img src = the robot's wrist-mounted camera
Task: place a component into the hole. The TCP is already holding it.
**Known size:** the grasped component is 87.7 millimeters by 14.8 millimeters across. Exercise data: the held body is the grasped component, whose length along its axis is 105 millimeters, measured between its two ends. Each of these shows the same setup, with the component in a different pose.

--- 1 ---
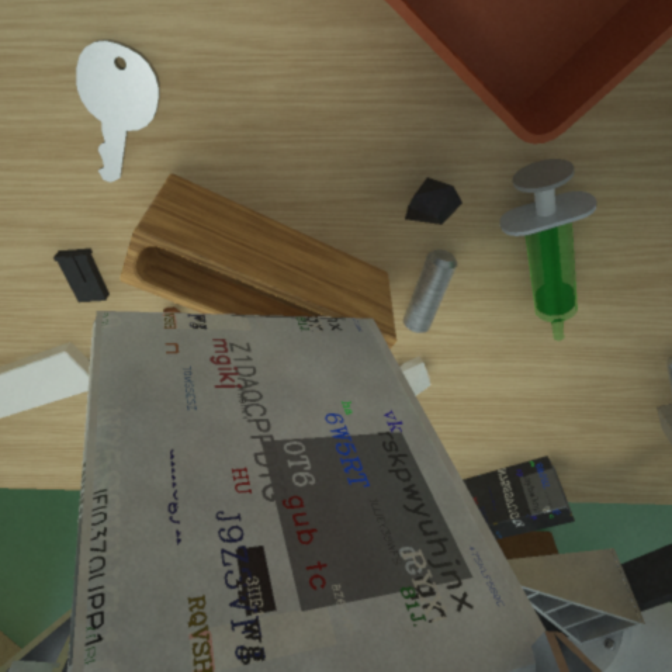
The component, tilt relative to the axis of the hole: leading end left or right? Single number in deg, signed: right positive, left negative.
-18

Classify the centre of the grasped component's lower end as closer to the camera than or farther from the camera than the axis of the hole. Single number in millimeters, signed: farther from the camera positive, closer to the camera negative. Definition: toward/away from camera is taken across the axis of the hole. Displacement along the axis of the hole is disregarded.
-2.6

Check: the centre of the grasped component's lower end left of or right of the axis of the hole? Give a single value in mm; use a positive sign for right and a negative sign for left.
-5.0
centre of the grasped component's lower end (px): [243, 330]
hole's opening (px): [263, 311]

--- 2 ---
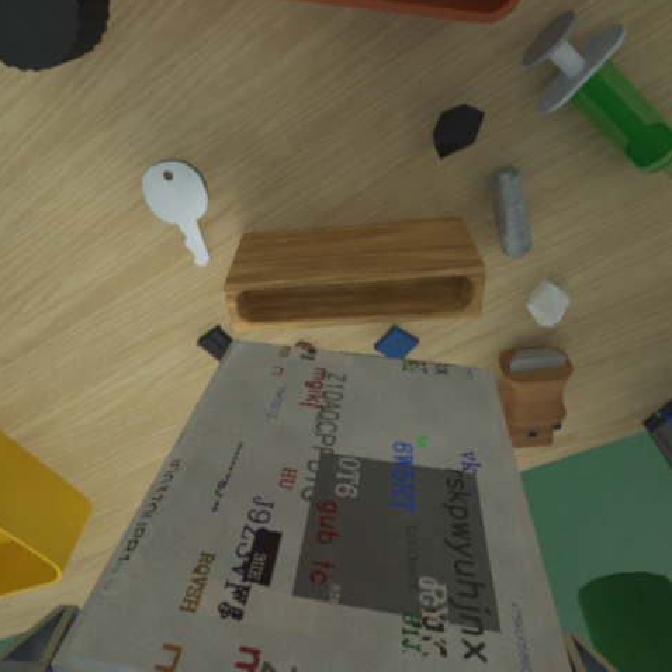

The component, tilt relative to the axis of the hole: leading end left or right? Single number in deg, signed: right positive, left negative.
6

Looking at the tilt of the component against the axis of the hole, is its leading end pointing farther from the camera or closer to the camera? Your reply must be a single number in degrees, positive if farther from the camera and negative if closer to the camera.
7

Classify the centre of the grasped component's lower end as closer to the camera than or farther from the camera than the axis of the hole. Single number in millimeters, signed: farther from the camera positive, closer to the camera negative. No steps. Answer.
9.8

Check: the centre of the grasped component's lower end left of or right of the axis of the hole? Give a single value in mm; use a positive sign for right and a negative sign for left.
0.3
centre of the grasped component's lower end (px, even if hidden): [355, 369]
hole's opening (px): [352, 301]

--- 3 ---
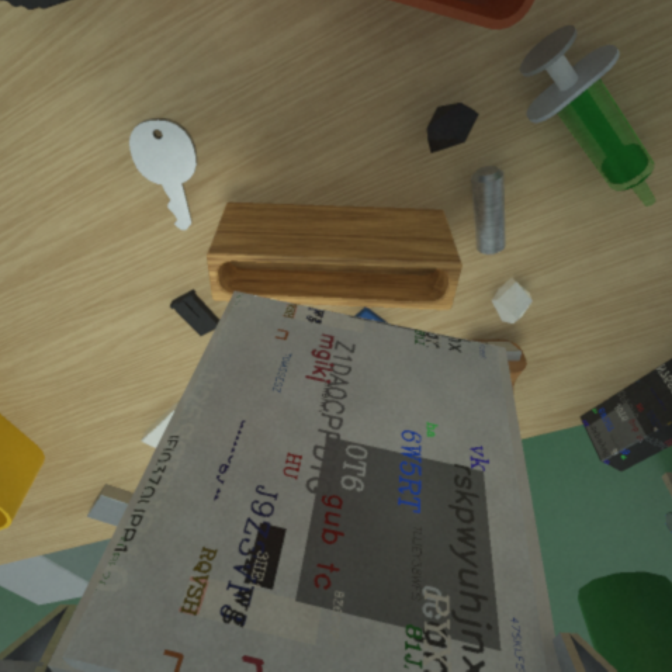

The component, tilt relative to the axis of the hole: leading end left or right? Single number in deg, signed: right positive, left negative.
8

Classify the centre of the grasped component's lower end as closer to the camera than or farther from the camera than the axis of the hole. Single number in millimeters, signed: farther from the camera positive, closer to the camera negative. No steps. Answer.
-4.3

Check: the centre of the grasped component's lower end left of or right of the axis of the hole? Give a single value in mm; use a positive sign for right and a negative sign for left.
10.2
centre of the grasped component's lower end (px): [362, 333]
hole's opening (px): [332, 282]

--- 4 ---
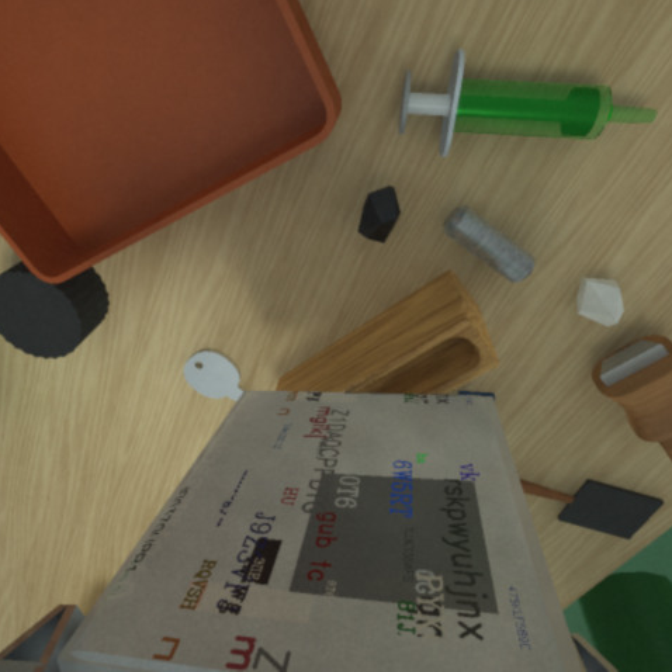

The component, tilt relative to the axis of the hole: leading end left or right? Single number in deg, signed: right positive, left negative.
4

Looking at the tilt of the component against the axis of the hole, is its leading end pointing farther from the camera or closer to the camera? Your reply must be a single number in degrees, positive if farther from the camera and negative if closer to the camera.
10

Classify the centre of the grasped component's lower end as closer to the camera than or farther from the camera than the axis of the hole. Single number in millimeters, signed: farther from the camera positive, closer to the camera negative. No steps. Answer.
-5.4

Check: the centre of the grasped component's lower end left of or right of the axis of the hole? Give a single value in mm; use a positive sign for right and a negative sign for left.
-3.1
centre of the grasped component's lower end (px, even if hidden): [361, 409]
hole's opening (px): [369, 405]

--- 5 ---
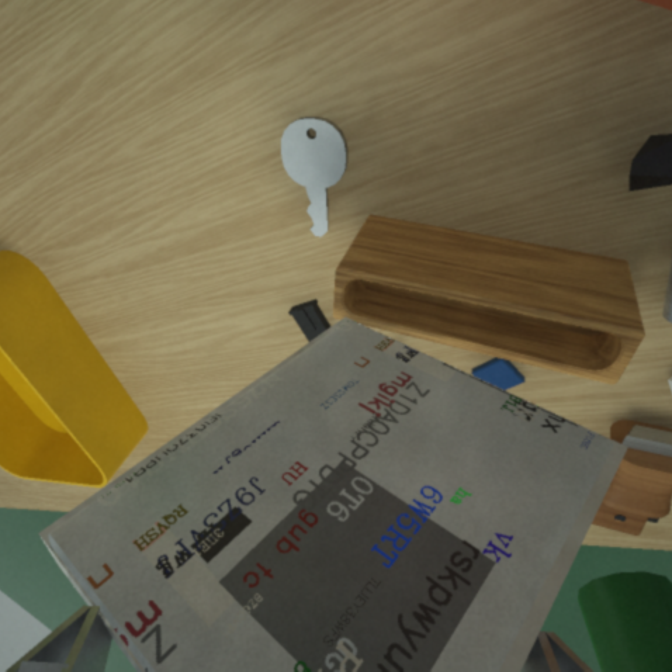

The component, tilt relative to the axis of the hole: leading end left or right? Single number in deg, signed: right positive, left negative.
21

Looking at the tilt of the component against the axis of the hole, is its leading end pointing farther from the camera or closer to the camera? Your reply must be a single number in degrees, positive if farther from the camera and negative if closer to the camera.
3

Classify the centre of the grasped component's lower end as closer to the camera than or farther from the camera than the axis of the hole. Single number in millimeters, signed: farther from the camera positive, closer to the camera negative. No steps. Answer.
4.3

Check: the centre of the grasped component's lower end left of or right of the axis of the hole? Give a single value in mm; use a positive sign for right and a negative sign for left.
-0.3
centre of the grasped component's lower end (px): [458, 386]
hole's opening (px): [471, 324]

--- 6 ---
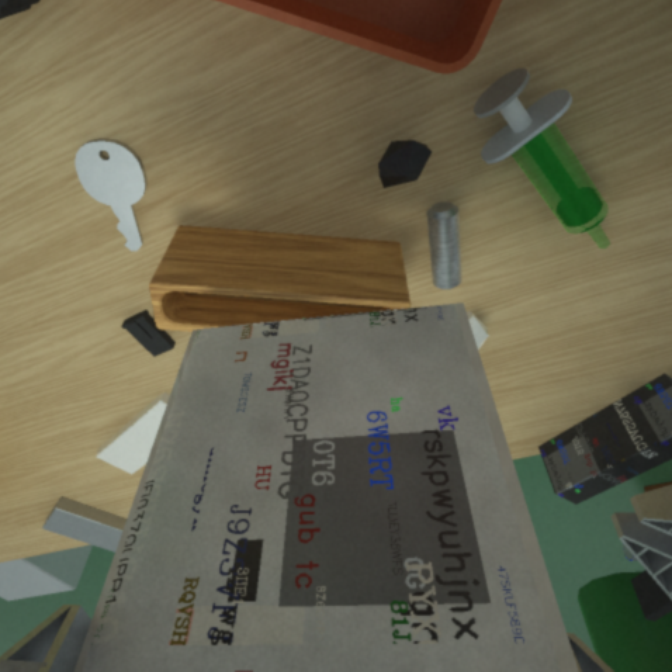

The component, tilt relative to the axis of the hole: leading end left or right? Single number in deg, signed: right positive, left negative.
0

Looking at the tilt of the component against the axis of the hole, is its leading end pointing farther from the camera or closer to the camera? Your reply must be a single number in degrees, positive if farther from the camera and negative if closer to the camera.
0

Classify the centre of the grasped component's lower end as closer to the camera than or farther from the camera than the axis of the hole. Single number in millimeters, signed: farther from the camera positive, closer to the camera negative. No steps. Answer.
-12.7

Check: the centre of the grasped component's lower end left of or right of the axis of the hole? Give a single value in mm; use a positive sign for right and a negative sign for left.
16.1
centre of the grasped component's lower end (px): [324, 332]
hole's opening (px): [279, 316]

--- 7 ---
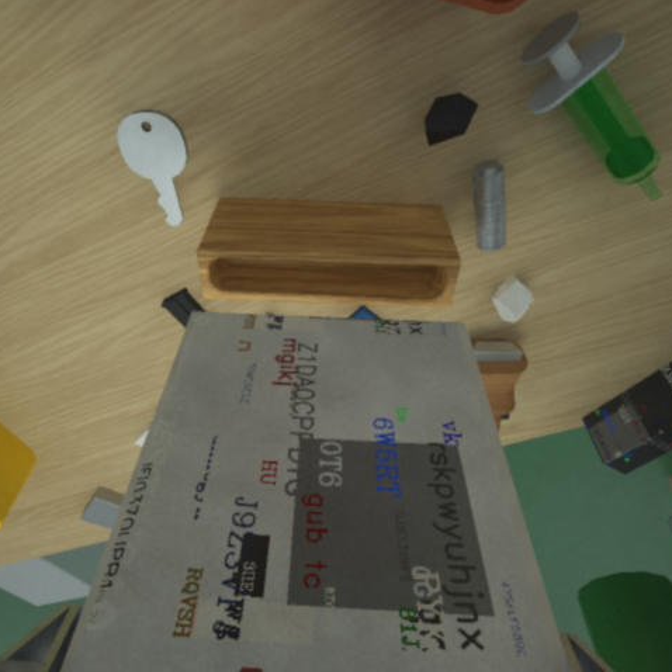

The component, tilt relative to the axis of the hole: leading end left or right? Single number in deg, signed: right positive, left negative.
0

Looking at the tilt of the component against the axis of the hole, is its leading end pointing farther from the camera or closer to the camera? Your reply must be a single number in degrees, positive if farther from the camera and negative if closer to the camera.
0

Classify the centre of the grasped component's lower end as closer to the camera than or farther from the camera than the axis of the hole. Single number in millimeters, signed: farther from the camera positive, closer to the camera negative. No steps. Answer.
0.0

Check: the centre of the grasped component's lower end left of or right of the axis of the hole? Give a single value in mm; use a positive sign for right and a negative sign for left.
0.0
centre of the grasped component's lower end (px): [325, 332]
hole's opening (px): [327, 280]
